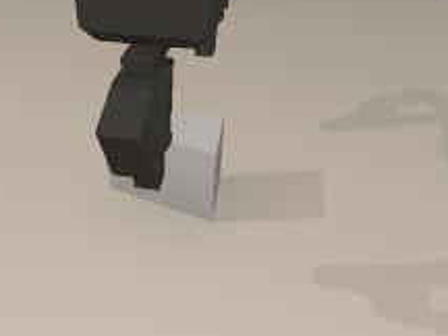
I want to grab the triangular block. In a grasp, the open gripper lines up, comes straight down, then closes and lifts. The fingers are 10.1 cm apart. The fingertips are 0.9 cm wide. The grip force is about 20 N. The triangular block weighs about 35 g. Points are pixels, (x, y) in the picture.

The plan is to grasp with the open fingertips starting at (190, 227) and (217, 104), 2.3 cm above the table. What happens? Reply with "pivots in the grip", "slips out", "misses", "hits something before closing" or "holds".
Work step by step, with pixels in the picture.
Way in: clear.
The fingers overlap it by 1.5 cm from their tips.
Width at the pads: 3.5 cm
Once gripped, the pads press on it about 20° from head-on.
Weight: about 35 g
Center of mass: (180, 163), 1.2 cm horizontally from the middle of where it's gripped
The pads can hold that.
Answer: holds
